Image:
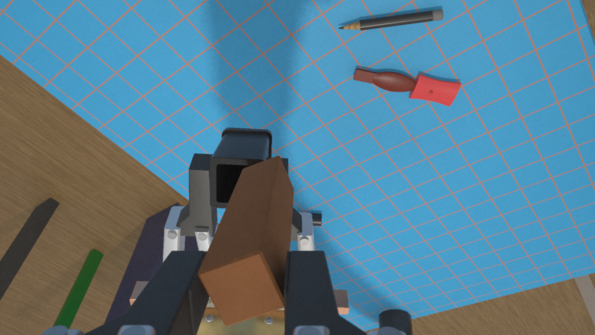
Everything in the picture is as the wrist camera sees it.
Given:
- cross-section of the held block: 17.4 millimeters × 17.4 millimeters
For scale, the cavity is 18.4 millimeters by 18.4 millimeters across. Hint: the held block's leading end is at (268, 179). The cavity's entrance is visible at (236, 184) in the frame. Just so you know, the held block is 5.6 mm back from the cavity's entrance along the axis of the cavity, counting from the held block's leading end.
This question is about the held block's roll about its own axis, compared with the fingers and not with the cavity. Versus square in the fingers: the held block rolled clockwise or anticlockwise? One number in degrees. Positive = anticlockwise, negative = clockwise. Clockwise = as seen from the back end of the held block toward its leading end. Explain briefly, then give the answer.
Across its leading end, its midline runs from (251, 186) to (285, 173)
Square in the fingers, that would run from (250, 179) to (287, 179)
So it's rolled about 21° anticlockwise
Answer: 21

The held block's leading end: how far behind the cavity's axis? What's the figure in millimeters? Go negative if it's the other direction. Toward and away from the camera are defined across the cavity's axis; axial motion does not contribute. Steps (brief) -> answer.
Leading end at (268, 179), cavity at (236, 184)
Gap along the axis ≈ 5.6 mm
Pushed straight in, it lands at (269, 175)
Its miss has a component of 15.8 px toward the viewer
Scale that way ≈ 2.11 px/mm
Offset = 15.8 / 2.11 = 7.5 mm
Answer: -7.5

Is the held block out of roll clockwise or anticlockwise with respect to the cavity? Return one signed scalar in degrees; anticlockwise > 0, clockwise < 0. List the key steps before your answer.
Across its leading end, its midline runs from (251, 186) to (285, 173)
Matched to the cavity, that would run from (250, 178) to (287, 180)
So it's rolled about 25° anticlockwise
Answer: 25

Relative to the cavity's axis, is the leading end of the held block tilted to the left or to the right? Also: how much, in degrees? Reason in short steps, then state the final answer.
Leading end at (268, 179)
50 mm back along its center line: (256, 231)
If it were straight, that would be at (261, 231)
The difference has a component of 5.6 px to the left
At about 3.09 px/mm, that's 5.6 / 3.09 = 1.8 mm
Its back end leans asin(1.8 / 50) = 2° that way, so its leading end points to the right
Answer: 2° right

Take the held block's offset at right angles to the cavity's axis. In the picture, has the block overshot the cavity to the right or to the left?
It has overshot to the right.

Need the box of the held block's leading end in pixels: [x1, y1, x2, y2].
[244, 156, 292, 202]

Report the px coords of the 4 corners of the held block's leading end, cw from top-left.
(244, 169), (278, 156), (292, 189), (258, 202)

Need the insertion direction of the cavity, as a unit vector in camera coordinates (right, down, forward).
[-0.02, -0.31, 0.95]

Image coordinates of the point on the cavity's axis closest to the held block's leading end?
(235, 188)
